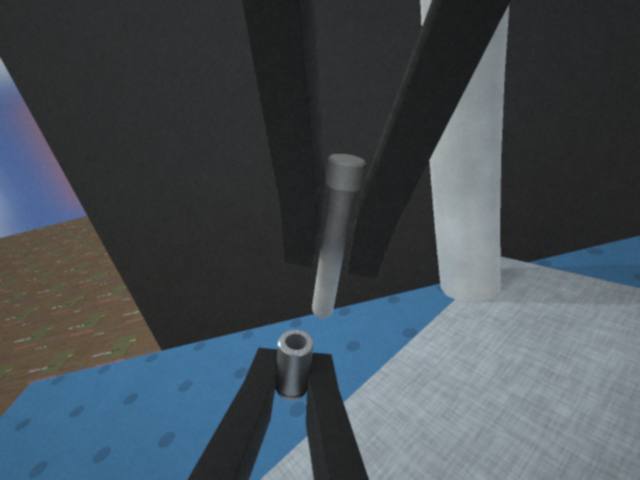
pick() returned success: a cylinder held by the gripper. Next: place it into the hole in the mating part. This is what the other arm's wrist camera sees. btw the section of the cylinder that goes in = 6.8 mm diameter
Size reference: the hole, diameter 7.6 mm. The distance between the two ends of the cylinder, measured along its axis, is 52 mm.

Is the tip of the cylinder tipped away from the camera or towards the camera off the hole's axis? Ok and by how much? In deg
0.0°
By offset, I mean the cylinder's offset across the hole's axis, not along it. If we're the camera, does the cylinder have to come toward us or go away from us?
away from us
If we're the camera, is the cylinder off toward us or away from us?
toward us
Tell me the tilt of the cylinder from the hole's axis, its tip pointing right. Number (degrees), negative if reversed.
-1.0
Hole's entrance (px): (296, 341)
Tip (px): (321, 315)
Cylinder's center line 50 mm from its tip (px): (346, 165)
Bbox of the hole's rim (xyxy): [285, 333, 307, 350]
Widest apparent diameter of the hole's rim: 22 px
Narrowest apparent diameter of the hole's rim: 16 px
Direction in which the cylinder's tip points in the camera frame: [-0.12, 0.88, 0.47]
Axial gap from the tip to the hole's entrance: 13.5 mm
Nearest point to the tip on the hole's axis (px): (299, 311)
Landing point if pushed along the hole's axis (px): (317, 345)
